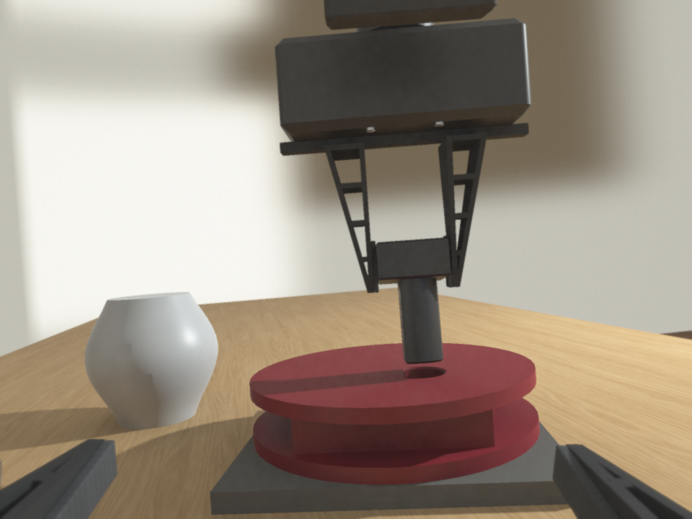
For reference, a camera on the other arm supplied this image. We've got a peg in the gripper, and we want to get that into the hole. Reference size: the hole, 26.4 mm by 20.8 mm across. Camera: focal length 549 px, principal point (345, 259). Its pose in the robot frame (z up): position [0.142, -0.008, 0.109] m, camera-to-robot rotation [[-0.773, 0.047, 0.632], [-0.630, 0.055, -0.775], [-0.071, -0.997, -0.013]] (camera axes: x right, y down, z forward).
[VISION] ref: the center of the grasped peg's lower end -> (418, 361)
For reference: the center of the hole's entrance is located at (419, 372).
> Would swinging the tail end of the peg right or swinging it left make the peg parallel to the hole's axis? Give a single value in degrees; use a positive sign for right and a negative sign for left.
1
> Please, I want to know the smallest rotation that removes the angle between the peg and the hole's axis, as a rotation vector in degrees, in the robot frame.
[-6, -4, 0]
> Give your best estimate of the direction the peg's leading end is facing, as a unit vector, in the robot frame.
[-0.08, 0.10, -0.99]
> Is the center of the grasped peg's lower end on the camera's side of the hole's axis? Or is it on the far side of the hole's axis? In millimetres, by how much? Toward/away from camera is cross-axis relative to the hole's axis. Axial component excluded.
Unclear from this view: probably between 5 mm to the camera's side and 5 mm to the far side. I'd look again from closer, or from another side.
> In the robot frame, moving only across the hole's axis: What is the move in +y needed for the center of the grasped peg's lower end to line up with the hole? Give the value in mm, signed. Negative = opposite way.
-1
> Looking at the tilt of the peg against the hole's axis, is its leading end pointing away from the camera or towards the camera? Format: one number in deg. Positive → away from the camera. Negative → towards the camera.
-7
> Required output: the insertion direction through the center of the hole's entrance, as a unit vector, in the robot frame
[0.00, 0.00, -1.00]
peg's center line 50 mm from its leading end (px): (411, 268)
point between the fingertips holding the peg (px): (413, 289)
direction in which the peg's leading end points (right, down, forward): [0.07, 0.99, -0.11]
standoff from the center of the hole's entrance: 6 mm
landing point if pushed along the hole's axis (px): (419, 372)
